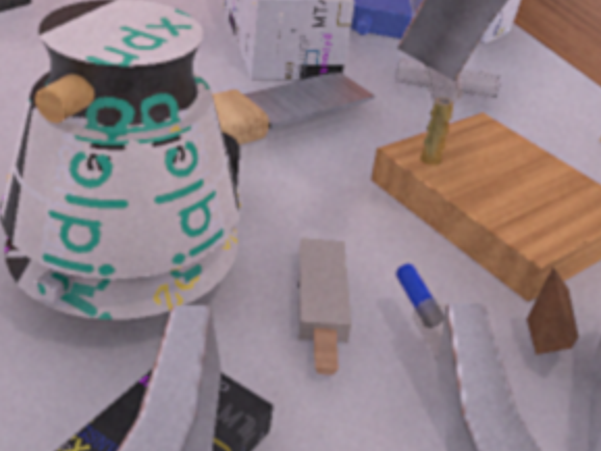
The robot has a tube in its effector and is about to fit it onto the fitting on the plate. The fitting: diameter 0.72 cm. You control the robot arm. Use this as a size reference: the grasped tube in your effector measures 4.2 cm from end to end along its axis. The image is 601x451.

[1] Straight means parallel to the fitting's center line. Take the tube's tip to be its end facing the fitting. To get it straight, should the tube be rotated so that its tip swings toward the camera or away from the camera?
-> Toward the camera

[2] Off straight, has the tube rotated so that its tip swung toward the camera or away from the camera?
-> Away from the camera

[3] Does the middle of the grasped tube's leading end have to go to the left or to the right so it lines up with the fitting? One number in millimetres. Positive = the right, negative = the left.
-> 0

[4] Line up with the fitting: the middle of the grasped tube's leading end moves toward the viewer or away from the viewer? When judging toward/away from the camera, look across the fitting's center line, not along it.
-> Away

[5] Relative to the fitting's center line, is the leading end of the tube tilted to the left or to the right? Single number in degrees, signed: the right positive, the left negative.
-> 20

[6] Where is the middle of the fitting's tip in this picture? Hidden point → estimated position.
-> (444, 101)

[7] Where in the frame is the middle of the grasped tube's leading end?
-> (446, 96)

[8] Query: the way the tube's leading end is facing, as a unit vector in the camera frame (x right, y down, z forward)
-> [0.24, 0.80, 0.54]

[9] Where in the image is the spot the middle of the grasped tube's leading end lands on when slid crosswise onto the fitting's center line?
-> (446, 91)

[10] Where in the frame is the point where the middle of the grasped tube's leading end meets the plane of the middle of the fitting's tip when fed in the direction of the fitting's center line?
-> (444, 106)

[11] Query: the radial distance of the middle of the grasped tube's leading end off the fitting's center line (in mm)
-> 3 mm
